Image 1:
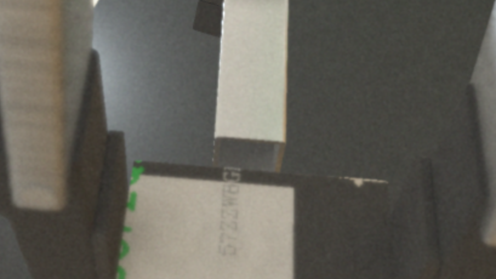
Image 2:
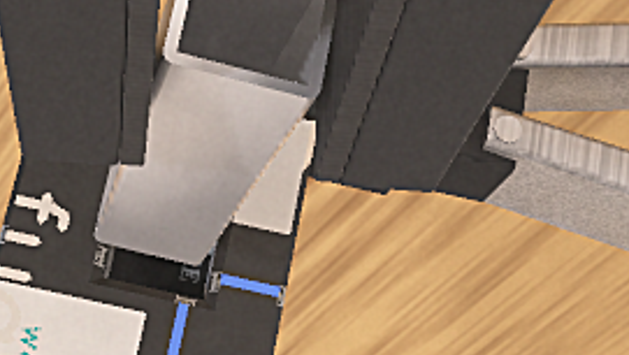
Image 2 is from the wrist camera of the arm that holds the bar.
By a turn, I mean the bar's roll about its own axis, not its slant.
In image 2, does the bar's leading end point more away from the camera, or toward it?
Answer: Away

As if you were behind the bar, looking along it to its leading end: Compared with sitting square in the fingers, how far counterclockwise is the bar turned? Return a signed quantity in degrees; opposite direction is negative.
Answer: -8.1

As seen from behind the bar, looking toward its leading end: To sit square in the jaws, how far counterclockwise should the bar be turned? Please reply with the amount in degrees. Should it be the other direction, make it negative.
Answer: 8.1

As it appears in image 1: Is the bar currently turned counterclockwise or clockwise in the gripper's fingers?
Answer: Counterclockwise

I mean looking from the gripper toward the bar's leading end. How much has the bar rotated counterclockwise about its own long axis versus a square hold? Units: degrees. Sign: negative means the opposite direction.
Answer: -8.1
